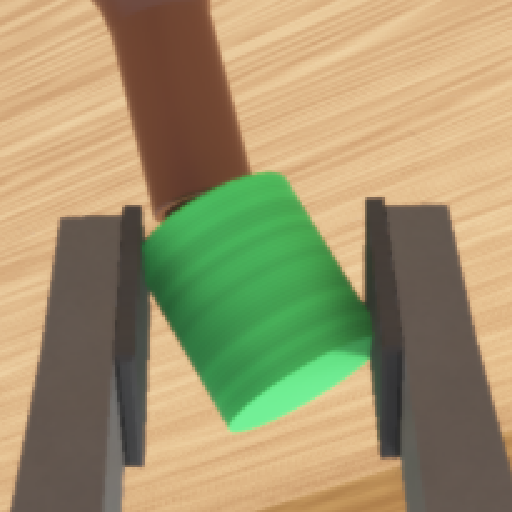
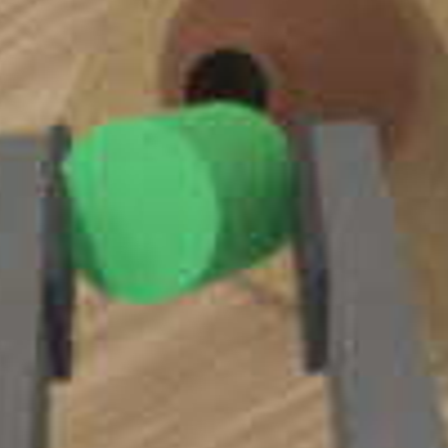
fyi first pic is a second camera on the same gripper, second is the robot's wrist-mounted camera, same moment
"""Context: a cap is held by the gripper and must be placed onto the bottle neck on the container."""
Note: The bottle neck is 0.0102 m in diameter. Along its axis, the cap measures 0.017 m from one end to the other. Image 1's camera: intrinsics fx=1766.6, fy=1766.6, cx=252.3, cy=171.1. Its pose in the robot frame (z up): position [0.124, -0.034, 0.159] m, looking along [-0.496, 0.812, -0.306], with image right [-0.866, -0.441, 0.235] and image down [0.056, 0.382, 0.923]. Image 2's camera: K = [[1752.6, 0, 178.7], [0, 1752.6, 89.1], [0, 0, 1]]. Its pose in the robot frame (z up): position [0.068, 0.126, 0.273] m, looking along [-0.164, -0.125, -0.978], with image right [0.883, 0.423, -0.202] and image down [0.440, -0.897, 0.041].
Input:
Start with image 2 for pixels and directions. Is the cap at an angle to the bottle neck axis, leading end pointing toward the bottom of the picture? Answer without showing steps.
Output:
no
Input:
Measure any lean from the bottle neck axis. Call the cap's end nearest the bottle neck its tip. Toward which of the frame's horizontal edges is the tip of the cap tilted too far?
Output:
Toward the top edge
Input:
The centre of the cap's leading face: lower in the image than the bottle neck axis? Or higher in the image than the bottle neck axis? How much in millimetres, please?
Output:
lower, 8.8 mm
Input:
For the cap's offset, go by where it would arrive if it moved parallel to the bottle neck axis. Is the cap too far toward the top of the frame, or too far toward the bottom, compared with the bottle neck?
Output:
Too far toward the bottom
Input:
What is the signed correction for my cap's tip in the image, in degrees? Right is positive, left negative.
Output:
-16°
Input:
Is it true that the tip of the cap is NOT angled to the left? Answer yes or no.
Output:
yes
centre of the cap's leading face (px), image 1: [209, 220]
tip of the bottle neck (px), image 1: [205, 207]
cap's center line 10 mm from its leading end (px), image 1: [264, 313]
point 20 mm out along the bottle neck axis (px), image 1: [254, 409]
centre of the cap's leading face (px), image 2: [225, 187]
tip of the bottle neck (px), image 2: [227, 91]
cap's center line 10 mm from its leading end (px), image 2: [175, 201]
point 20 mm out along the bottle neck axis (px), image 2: [185, 101]
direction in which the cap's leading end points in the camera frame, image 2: [0.47, -0.07, 0.88]
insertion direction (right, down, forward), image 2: [0.20, -0.04, 0.98]
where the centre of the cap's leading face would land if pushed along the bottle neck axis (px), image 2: [233, 183]
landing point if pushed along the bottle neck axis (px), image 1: [199, 179]
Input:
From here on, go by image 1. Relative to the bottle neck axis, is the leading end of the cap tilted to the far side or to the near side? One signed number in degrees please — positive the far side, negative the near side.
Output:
1
